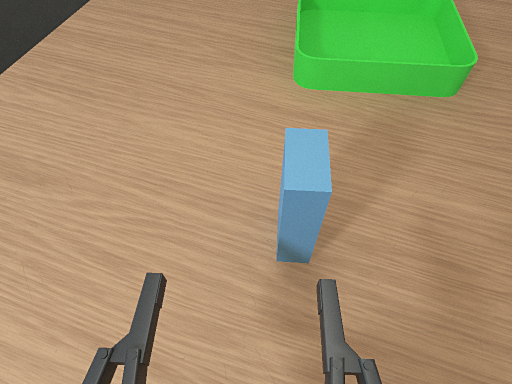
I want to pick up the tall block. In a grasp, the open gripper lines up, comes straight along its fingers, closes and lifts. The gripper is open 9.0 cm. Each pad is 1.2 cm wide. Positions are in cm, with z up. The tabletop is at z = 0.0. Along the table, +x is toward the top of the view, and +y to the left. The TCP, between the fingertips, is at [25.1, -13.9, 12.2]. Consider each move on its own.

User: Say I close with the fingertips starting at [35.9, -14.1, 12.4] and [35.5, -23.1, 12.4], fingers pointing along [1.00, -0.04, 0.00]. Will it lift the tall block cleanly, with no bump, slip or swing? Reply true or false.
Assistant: true

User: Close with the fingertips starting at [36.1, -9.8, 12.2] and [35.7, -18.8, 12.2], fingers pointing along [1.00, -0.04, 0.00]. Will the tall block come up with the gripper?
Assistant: No

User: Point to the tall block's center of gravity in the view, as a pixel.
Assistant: [298, 203]

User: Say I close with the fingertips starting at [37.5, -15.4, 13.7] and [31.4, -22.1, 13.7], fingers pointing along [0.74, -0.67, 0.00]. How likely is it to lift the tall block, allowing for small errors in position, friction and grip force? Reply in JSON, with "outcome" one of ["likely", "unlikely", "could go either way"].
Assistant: {"outcome": "unlikely"}

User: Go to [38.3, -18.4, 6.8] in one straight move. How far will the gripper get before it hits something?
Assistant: All the way

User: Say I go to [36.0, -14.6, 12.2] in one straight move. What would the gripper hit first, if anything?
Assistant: The tall block

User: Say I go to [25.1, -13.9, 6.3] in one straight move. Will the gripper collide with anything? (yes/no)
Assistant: no

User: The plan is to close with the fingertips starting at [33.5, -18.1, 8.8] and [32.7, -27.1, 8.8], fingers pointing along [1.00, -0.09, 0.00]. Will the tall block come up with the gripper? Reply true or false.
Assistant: false

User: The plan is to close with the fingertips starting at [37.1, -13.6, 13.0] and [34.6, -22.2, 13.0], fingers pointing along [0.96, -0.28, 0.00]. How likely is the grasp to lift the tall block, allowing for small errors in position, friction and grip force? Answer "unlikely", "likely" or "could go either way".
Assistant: could go either way

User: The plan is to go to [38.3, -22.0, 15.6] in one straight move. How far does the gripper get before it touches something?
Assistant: All the way
